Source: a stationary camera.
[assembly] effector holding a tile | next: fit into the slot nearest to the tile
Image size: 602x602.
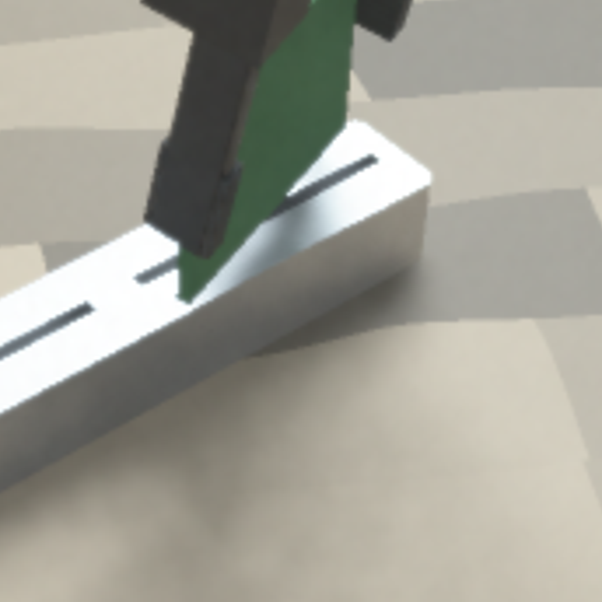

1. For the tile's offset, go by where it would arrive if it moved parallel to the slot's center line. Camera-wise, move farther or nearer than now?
Farther
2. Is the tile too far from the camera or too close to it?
Too close to the camera, by 3.2 mm.
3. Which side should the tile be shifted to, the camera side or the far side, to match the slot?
The far side, 3.2 mm.
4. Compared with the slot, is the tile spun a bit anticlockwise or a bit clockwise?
anticlockwise
